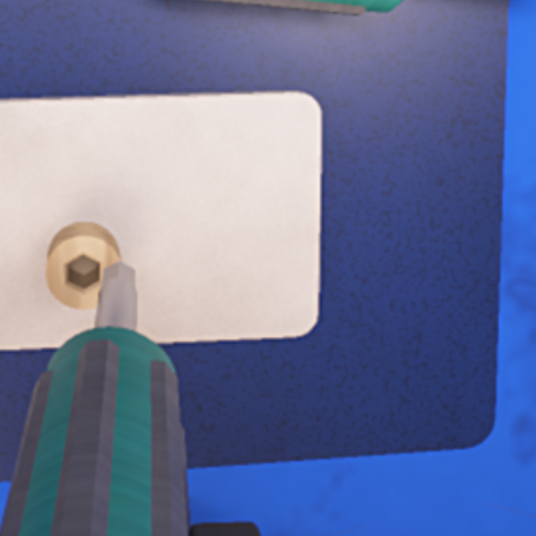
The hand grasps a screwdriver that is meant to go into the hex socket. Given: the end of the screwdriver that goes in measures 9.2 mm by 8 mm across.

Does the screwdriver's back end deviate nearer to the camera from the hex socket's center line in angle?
no

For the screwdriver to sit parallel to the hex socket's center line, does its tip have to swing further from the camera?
yes

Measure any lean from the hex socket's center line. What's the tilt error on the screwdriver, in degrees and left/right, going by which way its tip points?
5° right

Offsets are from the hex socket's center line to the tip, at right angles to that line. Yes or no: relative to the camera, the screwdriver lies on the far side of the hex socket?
No

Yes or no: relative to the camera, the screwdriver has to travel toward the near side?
No

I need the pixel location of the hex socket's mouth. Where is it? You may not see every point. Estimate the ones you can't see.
(84, 273)

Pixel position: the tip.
(119, 276)

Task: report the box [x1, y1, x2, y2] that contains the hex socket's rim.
[67, 256, 100, 290]

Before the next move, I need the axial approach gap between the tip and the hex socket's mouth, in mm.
11.7 mm

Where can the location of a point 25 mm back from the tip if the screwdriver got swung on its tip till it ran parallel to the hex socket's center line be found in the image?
(125, 322)

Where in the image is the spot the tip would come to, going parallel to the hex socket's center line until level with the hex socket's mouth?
(117, 259)

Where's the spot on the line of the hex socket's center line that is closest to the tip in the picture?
(84, 291)
